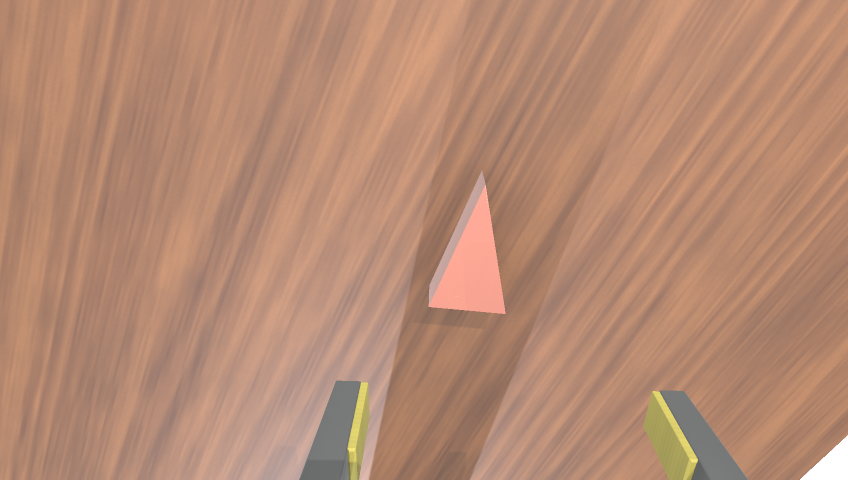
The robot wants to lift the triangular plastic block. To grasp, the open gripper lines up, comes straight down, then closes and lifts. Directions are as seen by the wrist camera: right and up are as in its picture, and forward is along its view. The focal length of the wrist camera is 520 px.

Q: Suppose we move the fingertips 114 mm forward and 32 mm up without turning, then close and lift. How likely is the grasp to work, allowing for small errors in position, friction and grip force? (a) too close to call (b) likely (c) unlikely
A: b

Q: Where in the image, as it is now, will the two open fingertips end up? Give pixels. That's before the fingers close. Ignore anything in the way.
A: (394, 260) and (544, 264)

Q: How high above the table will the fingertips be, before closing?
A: 5 mm
